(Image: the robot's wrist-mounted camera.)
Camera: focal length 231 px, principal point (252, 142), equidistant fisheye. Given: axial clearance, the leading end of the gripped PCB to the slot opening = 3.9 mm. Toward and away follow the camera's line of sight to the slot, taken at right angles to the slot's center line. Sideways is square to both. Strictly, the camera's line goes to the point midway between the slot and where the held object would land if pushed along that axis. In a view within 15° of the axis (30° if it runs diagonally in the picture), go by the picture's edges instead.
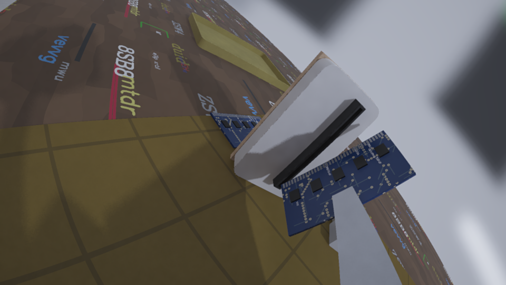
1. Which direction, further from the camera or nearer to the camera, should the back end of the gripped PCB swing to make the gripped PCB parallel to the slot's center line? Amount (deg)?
1° nearer
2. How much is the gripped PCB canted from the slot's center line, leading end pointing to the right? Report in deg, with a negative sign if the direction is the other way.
0
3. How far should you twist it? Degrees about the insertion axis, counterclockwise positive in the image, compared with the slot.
+19
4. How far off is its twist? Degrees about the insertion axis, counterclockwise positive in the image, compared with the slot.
-19
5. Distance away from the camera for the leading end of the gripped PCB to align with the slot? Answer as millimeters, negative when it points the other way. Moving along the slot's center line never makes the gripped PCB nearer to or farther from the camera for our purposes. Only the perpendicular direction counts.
-6.9
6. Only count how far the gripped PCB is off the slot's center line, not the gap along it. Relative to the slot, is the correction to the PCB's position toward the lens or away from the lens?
Toward the lens
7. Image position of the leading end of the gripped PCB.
(332, 159)
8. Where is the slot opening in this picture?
(317, 151)
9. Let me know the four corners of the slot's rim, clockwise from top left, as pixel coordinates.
(277, 186), (359, 107), (362, 110), (280, 187)
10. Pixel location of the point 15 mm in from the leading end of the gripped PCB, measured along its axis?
(339, 176)
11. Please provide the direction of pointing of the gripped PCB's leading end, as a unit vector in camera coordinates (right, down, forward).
[-0.03, -0.58, 0.81]
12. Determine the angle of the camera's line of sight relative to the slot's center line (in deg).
41
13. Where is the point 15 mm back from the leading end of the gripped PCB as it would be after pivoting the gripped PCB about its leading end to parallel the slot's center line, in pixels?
(339, 176)
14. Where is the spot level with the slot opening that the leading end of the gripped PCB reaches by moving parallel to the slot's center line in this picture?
(330, 155)
